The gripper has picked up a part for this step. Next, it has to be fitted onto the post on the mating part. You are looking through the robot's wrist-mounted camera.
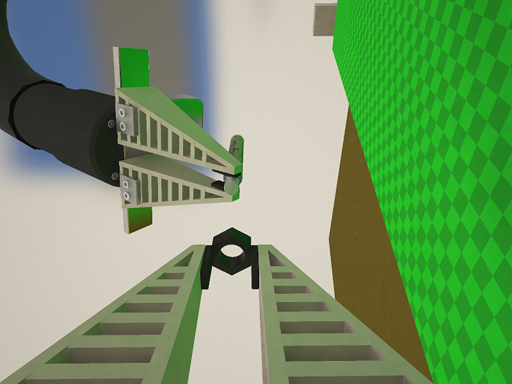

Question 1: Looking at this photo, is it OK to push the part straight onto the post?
Not yet. Move the part 2.8 mm to the left and 1.1 mm away from the viewer. Then slide it straight on.
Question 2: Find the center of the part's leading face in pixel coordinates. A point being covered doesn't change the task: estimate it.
(232, 246)
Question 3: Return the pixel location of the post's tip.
(231, 188)
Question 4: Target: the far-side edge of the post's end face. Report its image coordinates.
(230, 195)
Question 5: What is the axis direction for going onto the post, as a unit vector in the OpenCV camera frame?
[-0.02, -0.35, 0.94]
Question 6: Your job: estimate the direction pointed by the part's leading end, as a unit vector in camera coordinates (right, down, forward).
[-0.02, -0.35, 0.94]
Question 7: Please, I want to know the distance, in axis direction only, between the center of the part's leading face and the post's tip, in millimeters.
61.0 mm
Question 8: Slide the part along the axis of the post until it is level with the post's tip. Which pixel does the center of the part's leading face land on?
(237, 187)
